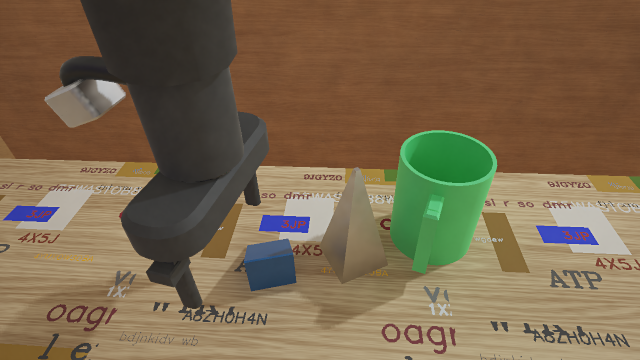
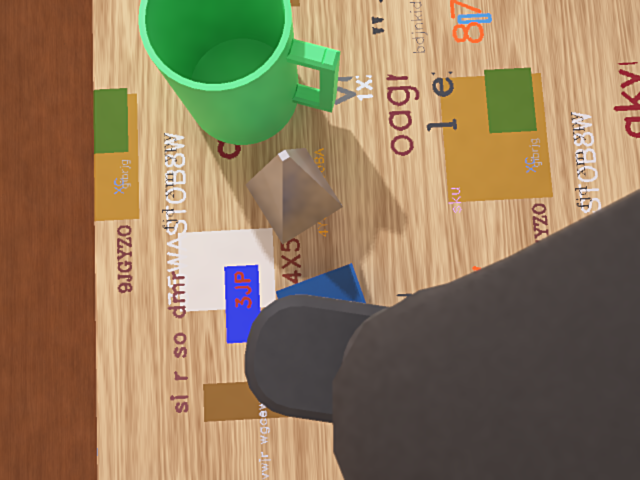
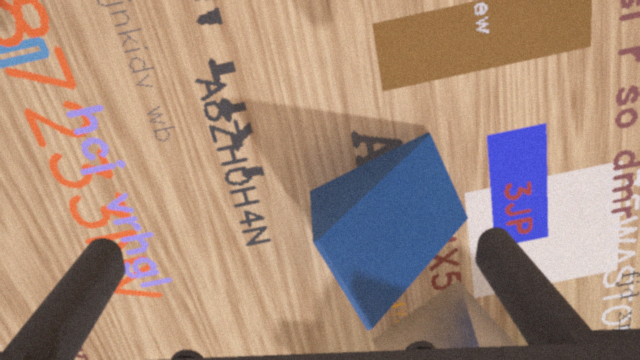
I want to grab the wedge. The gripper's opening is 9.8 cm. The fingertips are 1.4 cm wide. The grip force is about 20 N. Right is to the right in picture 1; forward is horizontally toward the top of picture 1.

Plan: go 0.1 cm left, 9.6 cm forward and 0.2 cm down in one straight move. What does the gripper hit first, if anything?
Nothing
